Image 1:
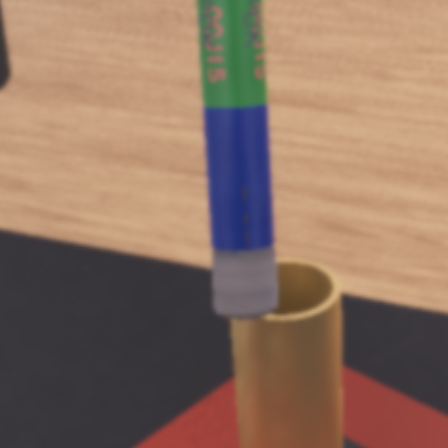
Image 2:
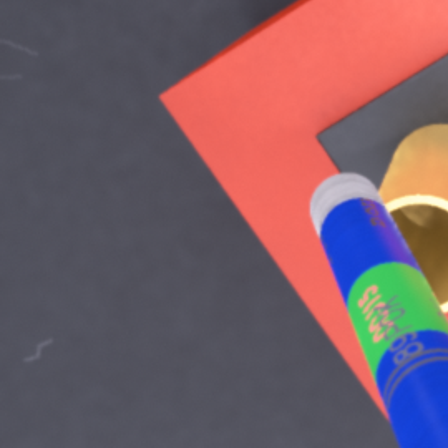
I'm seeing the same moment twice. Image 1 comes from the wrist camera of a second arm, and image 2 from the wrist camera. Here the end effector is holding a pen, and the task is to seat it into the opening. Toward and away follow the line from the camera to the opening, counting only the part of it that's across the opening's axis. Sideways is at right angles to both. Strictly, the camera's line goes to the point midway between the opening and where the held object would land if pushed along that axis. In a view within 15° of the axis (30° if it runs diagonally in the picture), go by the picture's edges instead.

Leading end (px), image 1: (246, 312)
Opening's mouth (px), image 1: (284, 287)
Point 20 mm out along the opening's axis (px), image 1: (280, 184)
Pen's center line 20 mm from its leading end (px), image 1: (239, 188)
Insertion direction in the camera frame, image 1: [0.01, 0.89, 0.45]
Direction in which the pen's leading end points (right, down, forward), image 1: [0.04, 0.99, 0.15]
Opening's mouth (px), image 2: (421, 256)
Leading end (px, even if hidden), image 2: (344, 203)
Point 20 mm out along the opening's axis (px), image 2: (408, 306)
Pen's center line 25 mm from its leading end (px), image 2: (376, 273)
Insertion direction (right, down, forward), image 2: [0.00, -0.26, 0.97]
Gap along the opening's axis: 4.0 mm
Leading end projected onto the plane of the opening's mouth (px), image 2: (348, 195)
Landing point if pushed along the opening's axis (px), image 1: (248, 332)
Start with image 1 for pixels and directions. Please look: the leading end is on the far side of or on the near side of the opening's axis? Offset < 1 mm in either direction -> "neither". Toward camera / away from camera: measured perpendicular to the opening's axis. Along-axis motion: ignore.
Near side
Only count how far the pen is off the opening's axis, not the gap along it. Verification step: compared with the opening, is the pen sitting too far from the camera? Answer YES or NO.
NO
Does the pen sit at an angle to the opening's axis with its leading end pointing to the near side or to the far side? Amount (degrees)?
18° to the near side
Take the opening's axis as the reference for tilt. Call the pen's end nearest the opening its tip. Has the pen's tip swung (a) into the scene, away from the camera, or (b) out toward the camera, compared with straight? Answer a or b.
b
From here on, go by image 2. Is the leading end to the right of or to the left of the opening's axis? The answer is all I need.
Left
